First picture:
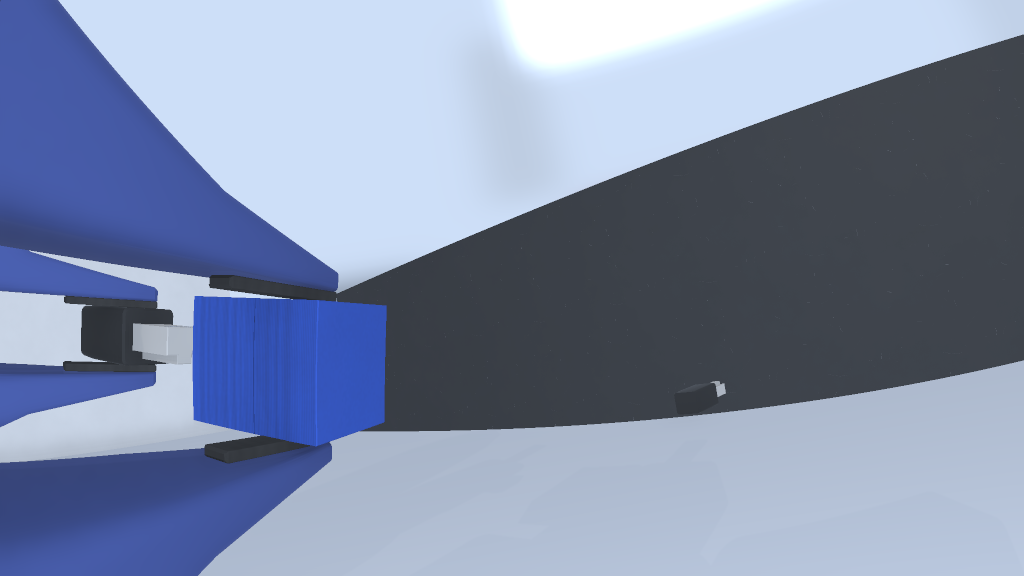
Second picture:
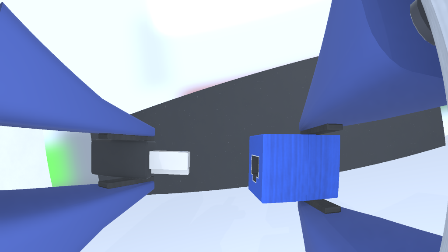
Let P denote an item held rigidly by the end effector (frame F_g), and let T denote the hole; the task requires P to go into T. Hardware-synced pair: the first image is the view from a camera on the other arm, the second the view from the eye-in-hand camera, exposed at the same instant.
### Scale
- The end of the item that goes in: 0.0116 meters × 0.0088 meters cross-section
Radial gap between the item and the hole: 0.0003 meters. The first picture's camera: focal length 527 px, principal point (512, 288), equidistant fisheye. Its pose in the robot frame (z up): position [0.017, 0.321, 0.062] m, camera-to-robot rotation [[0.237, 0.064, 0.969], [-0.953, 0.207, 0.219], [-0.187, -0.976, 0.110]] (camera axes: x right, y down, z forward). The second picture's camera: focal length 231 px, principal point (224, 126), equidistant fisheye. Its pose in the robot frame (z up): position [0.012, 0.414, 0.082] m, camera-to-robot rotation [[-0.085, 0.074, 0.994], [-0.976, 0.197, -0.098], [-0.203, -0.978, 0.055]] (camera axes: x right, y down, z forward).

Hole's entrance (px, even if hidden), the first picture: (233, 356)
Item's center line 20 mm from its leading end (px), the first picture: (138, 335)
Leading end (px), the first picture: (185, 341)
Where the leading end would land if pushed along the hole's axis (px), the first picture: (258, 349)
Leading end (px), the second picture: (189, 160)
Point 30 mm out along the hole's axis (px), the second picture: (173, 164)
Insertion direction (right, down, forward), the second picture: [1.00, 0.03, 0.08]
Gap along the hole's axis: 24.7 mm
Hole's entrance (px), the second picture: (254, 165)
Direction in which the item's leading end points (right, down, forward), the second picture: [1.00, 0.03, 0.08]

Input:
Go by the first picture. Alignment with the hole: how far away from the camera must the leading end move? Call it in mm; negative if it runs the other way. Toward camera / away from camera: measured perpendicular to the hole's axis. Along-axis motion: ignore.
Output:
-7.9

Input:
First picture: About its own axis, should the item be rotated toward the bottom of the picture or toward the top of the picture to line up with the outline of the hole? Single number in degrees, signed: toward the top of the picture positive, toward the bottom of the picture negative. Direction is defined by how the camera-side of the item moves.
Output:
0.0

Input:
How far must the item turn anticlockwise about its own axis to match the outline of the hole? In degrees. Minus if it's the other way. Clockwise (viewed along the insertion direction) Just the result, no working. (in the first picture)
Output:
0.0
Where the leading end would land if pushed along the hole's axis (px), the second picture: (250, 161)
